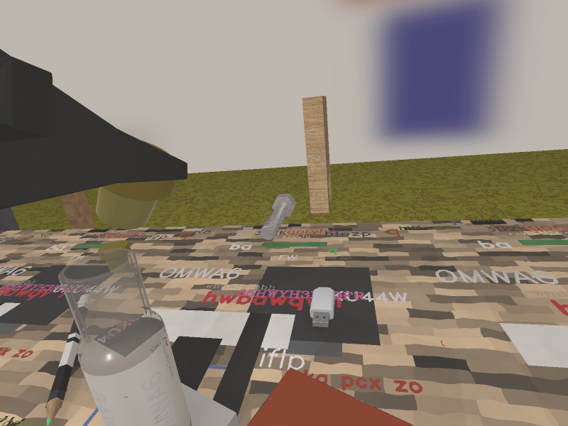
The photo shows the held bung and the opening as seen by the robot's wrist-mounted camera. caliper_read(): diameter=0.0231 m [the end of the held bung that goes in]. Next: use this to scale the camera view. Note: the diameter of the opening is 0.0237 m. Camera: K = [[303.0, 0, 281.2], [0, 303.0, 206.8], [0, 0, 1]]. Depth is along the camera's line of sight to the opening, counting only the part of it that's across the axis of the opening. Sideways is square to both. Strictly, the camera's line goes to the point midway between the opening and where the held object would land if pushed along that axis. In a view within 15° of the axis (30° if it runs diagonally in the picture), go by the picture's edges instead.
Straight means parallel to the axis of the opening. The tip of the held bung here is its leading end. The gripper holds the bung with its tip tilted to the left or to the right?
The tip is tilted to the left.

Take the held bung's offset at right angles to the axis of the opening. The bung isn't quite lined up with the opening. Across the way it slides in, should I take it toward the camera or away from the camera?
toward

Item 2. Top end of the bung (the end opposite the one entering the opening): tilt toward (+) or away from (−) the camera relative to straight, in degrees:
26°

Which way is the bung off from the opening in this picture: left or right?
right

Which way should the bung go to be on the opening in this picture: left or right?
left

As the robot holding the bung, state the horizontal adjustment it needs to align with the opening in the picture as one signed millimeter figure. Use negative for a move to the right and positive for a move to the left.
+14.1 mm
